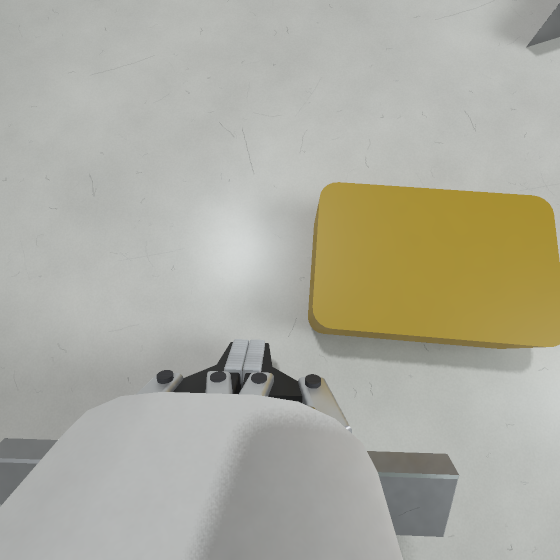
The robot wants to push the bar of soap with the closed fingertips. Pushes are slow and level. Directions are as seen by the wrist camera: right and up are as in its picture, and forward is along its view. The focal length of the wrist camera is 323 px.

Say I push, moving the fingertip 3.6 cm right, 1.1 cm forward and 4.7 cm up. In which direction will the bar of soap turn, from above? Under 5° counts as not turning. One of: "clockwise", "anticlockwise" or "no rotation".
clockwise

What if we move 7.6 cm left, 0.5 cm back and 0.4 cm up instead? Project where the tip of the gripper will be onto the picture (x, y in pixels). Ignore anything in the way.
(30, 349)
